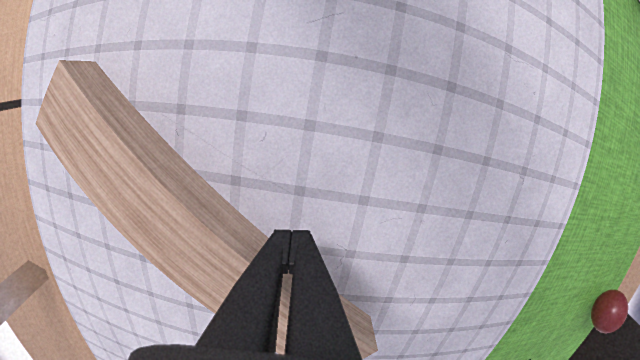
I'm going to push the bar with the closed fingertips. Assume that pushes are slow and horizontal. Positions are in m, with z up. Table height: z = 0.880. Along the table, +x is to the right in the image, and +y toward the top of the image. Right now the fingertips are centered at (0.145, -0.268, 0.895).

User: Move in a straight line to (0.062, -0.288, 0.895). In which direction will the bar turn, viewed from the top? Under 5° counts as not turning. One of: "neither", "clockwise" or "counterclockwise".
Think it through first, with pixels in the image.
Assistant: The push goes from (292, 235) to (155, 259).
In the image, it goes mostly left.
The center of mass is at (195, 238).
The push's line passes below the center of mass.
Pushing left, below the center of mass, turns it clockwise.
Answer: clockwise

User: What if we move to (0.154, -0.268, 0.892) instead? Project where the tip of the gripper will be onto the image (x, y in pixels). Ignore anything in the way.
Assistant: (311, 231)

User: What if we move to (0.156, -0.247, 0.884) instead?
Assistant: (315, 185)

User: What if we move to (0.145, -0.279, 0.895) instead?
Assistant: (293, 254)
